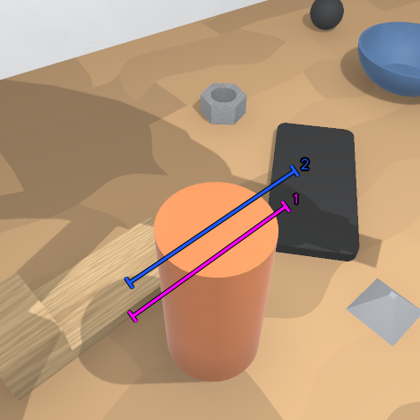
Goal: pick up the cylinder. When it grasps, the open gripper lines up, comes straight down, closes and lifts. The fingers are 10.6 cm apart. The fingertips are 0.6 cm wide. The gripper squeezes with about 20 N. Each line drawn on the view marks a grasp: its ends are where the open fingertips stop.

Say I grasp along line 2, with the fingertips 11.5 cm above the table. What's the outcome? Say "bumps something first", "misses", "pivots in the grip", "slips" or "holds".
misses
